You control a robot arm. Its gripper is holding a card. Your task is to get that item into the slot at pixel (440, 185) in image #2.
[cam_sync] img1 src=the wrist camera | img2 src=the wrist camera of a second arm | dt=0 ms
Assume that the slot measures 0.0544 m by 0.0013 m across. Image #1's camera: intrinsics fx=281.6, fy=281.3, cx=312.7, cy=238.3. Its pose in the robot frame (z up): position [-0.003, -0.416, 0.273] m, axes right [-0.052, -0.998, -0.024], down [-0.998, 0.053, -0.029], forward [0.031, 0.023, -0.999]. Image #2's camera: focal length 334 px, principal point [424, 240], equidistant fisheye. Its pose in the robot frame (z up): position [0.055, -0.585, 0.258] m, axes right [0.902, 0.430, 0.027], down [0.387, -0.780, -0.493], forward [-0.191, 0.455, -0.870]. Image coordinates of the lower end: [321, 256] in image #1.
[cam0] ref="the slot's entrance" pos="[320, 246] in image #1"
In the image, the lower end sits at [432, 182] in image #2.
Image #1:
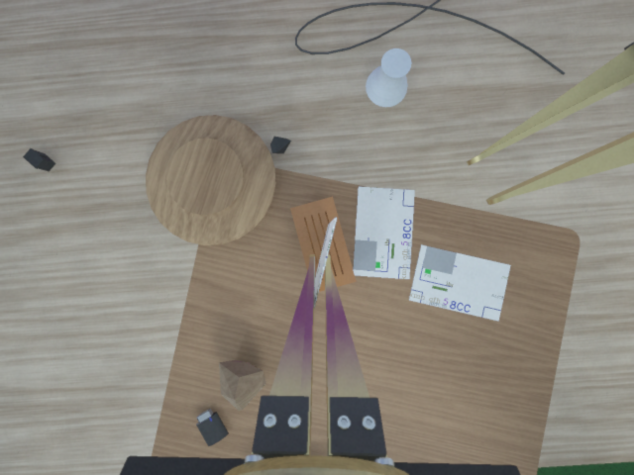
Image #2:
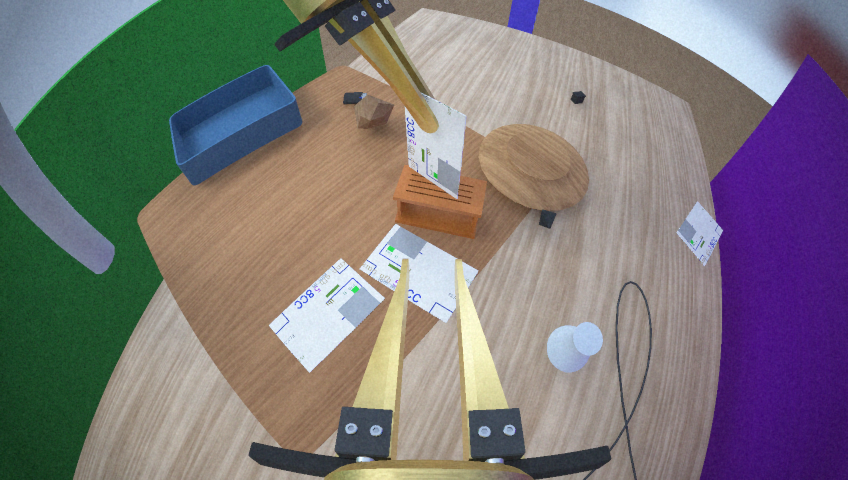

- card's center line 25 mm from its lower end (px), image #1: [321, 258]
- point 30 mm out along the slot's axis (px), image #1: [320, 246]
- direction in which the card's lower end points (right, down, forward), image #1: [0.01, -0.01, 1.00]
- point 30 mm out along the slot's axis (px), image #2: [443, 161]
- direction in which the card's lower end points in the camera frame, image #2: [0.01, 0.50, 0.87]
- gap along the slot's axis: 0.11 cm
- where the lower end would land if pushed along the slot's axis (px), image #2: [432, 182]
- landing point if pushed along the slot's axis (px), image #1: [321, 255]
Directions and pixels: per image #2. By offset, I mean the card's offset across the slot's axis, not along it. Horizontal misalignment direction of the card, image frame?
left
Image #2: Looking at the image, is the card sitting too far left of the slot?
Yes
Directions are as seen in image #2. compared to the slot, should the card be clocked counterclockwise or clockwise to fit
counterclockwise
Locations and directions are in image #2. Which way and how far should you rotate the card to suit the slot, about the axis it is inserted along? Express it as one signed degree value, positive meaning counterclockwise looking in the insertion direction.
+29.1°
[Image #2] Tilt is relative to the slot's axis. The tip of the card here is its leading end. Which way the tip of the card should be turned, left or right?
It should be turned to the left.
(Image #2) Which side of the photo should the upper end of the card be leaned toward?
The right.
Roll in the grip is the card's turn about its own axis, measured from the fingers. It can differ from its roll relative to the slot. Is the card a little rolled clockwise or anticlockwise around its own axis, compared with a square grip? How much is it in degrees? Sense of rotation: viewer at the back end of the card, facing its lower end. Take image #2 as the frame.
13.5 degrees clockwise
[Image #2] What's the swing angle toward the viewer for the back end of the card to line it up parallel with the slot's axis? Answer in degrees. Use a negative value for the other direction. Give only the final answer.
0.2
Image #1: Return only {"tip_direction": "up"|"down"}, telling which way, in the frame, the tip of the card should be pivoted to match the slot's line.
{"tip_direction": "down"}
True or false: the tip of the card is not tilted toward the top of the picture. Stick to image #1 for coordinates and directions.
False
